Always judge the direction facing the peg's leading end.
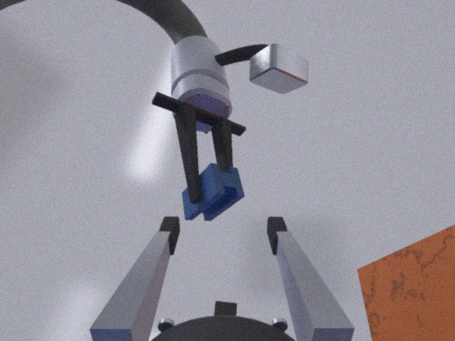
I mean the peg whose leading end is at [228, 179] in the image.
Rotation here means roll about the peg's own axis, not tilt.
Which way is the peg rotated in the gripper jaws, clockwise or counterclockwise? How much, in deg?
counterclockwise, 4°

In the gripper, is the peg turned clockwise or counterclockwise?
counterclockwise
